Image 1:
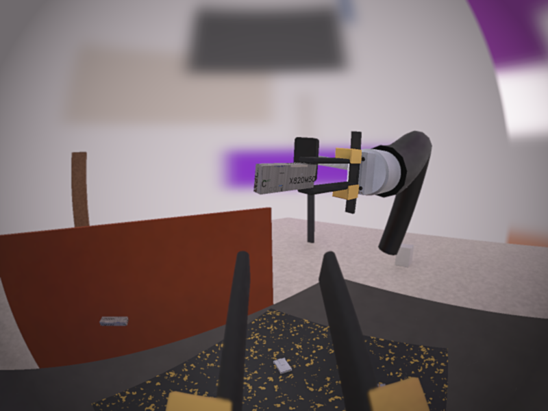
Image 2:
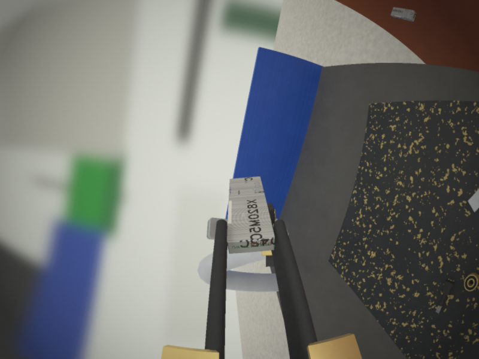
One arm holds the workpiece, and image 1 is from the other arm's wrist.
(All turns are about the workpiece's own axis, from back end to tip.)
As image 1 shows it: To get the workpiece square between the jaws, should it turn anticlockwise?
Yes
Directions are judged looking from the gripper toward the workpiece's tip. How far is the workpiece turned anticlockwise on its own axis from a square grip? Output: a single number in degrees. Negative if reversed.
7
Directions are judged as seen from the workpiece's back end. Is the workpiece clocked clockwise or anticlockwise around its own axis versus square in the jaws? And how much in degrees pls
Anticlockwise, 7 degrees
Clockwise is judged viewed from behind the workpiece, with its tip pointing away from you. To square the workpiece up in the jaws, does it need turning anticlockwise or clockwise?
Clockwise
